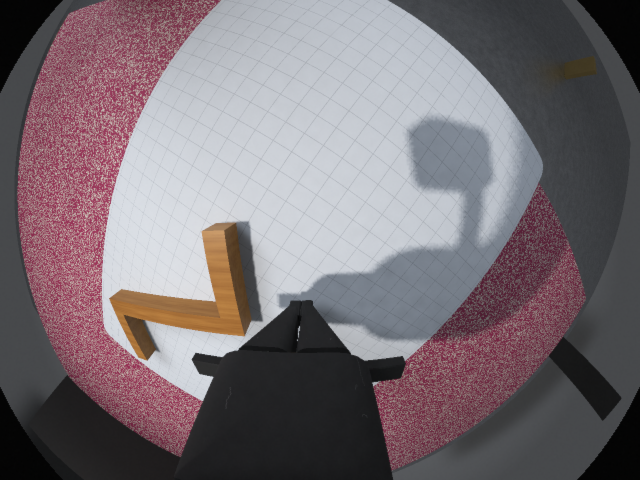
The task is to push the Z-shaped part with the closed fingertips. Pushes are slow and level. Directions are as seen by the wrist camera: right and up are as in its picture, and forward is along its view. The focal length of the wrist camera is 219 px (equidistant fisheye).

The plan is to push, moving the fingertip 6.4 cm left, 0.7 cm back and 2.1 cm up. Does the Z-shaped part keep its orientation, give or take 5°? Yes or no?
No
